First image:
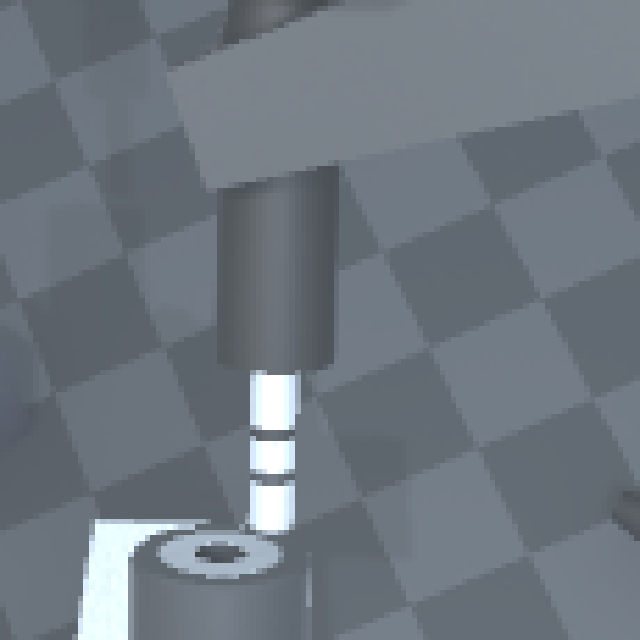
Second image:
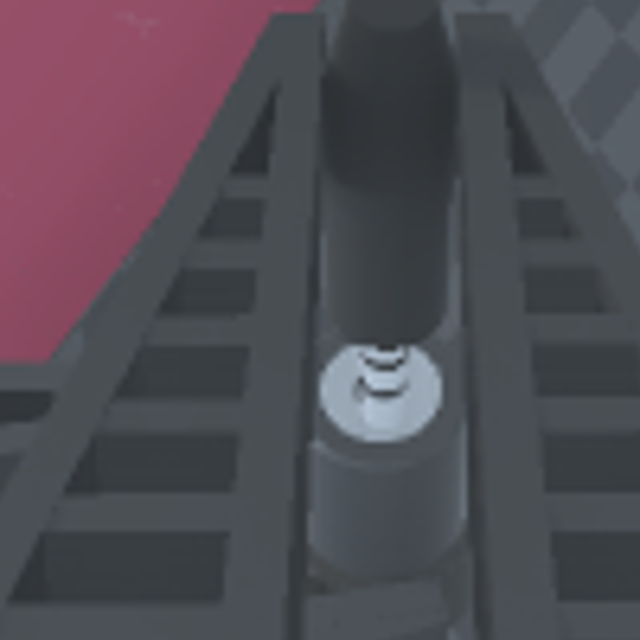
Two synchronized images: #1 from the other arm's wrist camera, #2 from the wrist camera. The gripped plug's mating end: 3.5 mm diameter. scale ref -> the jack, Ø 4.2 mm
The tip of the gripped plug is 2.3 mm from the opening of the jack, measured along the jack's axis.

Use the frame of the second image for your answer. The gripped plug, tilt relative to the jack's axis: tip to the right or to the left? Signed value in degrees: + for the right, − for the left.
-1
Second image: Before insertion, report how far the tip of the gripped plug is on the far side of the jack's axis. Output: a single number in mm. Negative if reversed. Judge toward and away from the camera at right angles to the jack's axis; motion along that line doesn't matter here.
-4.0
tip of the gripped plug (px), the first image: [271, 529]
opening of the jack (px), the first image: [220, 553]
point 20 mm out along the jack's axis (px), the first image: [223, 310]
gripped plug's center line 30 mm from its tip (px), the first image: [279, 153]
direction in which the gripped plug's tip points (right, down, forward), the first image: [-0.02, 0.96, 0.27]
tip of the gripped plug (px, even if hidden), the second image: [384, 414]
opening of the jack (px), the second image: [380, 389]
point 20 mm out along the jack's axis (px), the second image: [380, 224]
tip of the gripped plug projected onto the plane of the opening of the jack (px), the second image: [384, 432]
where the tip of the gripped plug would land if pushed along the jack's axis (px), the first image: [270, 556]
